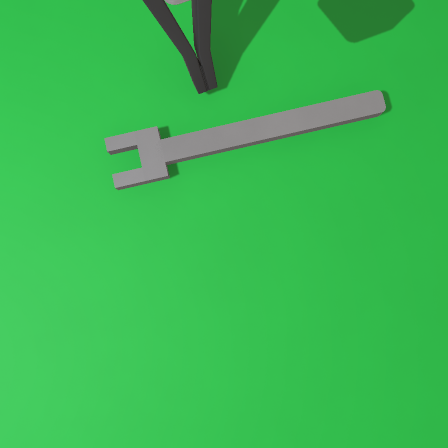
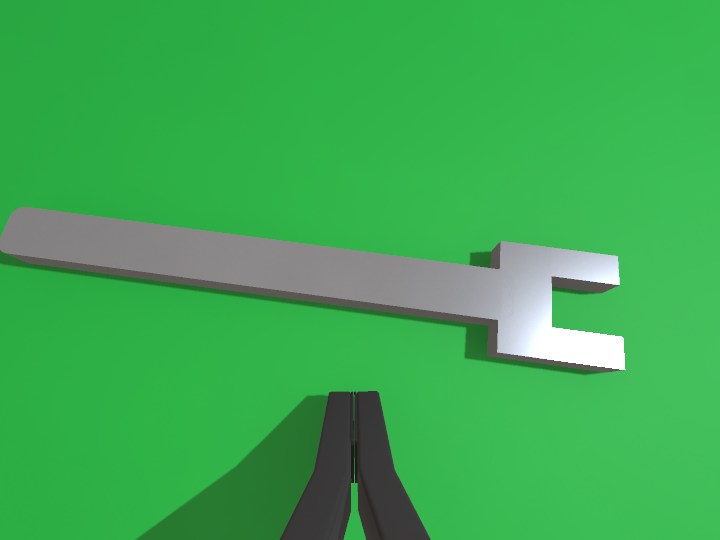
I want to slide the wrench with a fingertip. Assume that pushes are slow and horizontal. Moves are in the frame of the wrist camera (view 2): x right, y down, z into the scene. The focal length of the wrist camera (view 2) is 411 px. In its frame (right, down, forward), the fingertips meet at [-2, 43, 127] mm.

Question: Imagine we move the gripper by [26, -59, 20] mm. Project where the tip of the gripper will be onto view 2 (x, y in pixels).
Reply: [427, 225]

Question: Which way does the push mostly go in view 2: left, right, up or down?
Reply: up

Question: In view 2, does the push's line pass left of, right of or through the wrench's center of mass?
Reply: Right of it

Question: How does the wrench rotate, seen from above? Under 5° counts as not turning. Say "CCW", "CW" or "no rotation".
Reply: CCW
